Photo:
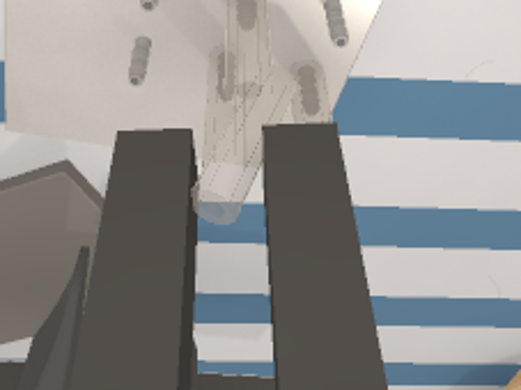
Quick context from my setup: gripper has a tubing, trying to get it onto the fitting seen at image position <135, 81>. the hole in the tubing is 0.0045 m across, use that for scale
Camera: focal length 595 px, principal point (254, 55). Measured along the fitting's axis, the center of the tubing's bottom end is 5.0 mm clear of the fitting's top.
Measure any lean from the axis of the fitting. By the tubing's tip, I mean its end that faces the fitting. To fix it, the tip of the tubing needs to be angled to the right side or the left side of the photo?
It needs to be angled to the left side.
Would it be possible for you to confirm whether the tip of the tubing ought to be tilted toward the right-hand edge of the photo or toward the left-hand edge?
It ought to be tilted toward the left-hand edge.
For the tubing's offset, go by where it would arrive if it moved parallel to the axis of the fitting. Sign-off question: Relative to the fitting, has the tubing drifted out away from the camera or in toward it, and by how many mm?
In toward the camera, 6.6 mm
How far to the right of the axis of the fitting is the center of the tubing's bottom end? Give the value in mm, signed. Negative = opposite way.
30.5
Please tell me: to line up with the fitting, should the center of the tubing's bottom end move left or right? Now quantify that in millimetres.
left, 30.5 mm
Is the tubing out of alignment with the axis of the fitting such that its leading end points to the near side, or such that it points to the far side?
near side
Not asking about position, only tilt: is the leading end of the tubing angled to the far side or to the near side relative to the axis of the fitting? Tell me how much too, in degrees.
near side, 3 deg
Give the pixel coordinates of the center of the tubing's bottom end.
(276, 81)
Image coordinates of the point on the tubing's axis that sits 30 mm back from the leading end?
(222, 187)
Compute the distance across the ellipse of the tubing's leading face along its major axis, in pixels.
42 px
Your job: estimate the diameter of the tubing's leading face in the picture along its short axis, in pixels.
30 px
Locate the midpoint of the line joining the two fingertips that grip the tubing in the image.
(229, 155)
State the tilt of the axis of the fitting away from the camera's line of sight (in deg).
42 deg
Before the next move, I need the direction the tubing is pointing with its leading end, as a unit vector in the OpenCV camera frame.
[0.35, -0.59, 0.73]
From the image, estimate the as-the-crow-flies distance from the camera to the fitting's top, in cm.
13.4 cm
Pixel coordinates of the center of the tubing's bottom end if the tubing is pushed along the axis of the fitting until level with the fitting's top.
(275, 66)
